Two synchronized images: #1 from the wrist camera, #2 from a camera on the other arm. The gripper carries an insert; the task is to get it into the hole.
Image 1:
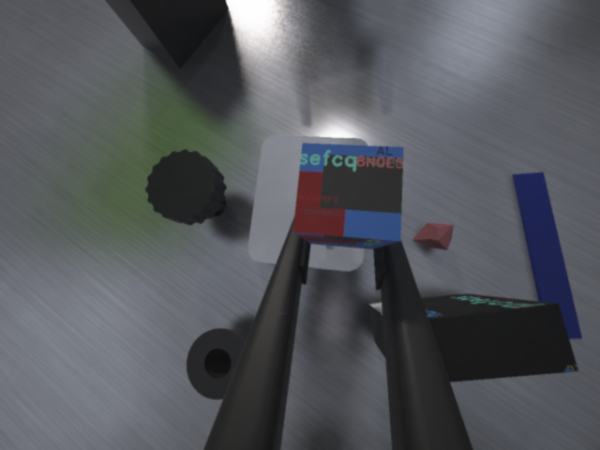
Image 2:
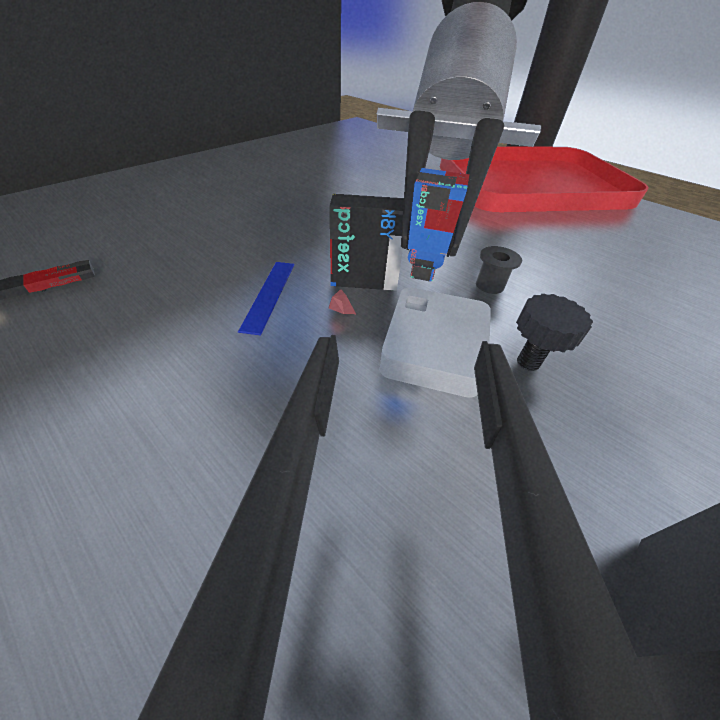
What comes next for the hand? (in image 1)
It's lined up and straight, so guide it straight in.
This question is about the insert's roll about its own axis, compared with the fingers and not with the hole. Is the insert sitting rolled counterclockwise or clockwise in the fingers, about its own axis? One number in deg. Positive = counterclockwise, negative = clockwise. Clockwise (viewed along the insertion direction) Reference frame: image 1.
-2
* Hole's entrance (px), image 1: (340, 236)
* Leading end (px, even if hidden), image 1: (341, 229)
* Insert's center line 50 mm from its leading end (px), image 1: (346, 200)
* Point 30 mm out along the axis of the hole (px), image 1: (342, 227)
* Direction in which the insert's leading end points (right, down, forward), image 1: [0.11, 0.19, 0.98]
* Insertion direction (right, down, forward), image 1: [0.11, 0.19, 0.98]
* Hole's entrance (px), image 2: (416, 303)
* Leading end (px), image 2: (422, 274)
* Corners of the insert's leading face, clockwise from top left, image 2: (413, 266), (434, 270), (431, 281), (410, 277)
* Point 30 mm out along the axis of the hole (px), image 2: (424, 267)
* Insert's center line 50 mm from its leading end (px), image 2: (438, 198)
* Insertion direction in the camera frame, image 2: [-0.04, 0.68, 0.73]
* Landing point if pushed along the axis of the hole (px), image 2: (416, 303)
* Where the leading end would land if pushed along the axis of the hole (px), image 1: (340, 236)
